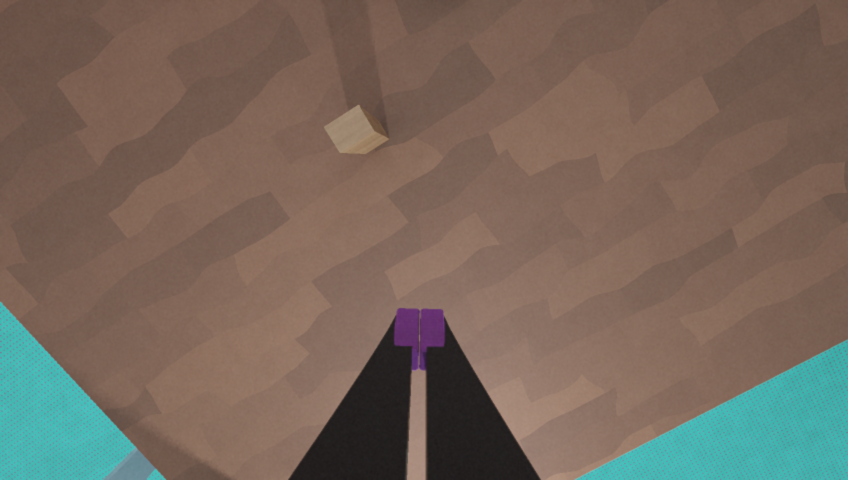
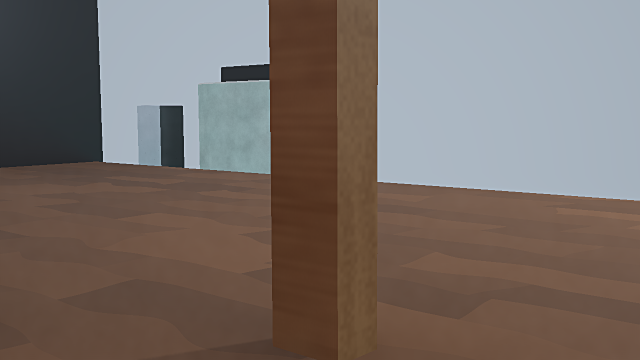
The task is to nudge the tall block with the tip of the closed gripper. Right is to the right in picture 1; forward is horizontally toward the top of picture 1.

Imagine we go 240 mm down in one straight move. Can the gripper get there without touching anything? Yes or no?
Yes
